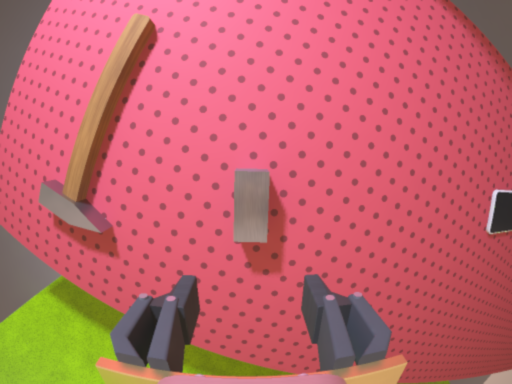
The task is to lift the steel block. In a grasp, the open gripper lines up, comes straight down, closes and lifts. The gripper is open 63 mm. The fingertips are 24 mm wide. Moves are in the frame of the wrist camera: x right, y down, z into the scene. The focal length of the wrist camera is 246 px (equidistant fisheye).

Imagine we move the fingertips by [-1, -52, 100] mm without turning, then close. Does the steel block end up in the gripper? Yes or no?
Yes

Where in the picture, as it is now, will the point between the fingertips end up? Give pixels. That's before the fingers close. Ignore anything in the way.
[251, 202]

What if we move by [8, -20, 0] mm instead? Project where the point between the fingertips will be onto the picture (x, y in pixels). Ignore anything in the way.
[264, 263]

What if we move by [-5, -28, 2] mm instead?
[241, 249]

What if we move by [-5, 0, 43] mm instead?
[244, 272]

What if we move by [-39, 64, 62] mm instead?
[209, 328]

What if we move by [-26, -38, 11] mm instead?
[208, 230]

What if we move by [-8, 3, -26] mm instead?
[232, 320]

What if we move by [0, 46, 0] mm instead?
[251, 355]

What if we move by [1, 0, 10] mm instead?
[252, 289]
